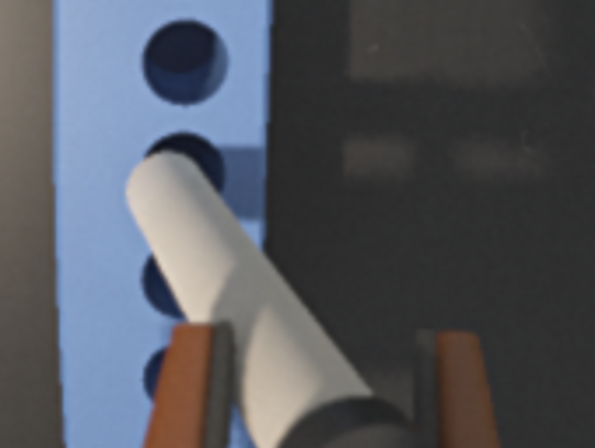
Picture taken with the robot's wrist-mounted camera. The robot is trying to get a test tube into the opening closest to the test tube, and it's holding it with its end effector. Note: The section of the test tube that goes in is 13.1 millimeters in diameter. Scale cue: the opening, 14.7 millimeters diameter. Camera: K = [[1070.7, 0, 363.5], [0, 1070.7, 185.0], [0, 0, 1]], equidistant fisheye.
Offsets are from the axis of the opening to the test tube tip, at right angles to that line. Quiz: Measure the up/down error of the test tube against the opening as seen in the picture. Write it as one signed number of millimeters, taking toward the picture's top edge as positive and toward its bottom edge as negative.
-1.5 mm
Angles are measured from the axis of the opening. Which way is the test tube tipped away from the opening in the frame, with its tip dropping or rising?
rising
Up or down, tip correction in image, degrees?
Down 5°
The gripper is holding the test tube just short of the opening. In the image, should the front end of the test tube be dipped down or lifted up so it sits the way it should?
down
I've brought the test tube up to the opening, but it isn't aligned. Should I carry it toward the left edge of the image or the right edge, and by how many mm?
The right edge, 3.4 mm
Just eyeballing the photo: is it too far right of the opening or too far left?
It's too far left.
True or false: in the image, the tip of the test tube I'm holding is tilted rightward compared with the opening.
False
